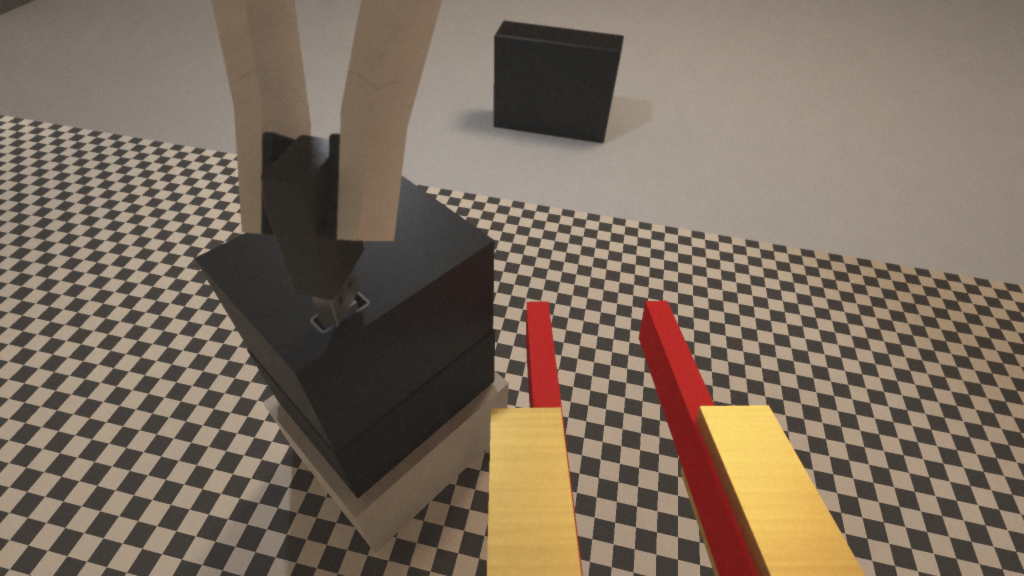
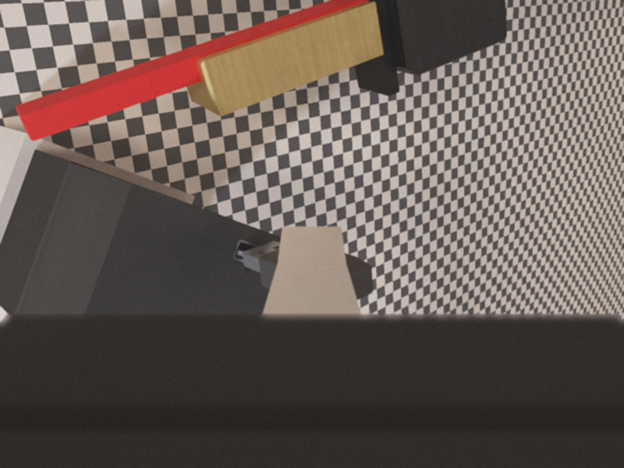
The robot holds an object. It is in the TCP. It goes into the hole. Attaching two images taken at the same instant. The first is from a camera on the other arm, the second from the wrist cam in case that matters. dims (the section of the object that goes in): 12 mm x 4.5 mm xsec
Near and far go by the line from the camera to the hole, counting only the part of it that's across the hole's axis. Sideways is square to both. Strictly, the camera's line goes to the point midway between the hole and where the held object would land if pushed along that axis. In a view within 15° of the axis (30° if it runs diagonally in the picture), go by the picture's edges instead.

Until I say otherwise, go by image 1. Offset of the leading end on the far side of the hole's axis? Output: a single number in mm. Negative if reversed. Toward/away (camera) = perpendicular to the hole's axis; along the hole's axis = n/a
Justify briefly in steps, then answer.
Image 1: leading end at [340, 306], hole at [340, 311]
Image 2: leading end at [259, 253], hole at [252, 254]
Let g be the gap along the axis, d the offset away from image 1's camera, and s the offset to the right in image 1
s ≈ 0.3 mm
In image 1 it looks 1.1 mm out along the axis: 0.67 g + 0.75 d = 1.1
In image 2 it looks -1.0 mm across the axis (down is positive): 0.96 d - 0.29 s = -1.0
Solving: g = 2.7 mm, d = -1.0 mm
=> -1.0

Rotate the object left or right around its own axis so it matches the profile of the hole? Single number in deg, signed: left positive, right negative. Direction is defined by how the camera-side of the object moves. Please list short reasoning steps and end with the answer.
Across its leading end, its midline runs from [331, 304] to [349, 308]
Matched to the hole, that would run from [334, 301] to [345, 311]
So it's rolled about 32° right
=> 32

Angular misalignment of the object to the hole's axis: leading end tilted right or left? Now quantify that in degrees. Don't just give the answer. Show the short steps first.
Leading end at [340, 306]
30 mm back along its center line: [314, 205]
If it were straight, that would be at [307, 207]
The difference has a component of 7.2 px right
At about 5.43 px/mm, that's 7.2 / 5.43 = 1.3 mm
Its rear end leans asin(1.3 / 30) = 2° that way, so its leading end points left
=> 2° left

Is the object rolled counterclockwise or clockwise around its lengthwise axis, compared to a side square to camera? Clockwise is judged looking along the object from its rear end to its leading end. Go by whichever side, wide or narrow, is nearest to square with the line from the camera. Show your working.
Across its leading end, its midline runs from [331, 304] to [349, 308]
Square to the camera, that would run from [330, 308] to [349, 304]
So it's rolled about 35° clockwise
=> Clockwise
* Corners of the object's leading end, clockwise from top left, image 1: [342, 286], [359, 290], [338, 327], [319, 323]
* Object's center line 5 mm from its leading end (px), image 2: [269, 256]
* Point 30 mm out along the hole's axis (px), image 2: [318, 280]
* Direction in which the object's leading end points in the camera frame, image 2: [-0.63, -0.19, 0.75]
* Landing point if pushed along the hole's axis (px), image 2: [253, 251]
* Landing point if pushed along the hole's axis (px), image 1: [342, 313]

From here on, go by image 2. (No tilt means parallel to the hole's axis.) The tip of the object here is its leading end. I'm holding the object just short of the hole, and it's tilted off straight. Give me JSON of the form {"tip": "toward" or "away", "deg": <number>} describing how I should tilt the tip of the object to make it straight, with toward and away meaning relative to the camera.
{"tip": "toward", "deg": 2}

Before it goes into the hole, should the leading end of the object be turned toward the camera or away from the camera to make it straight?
toward
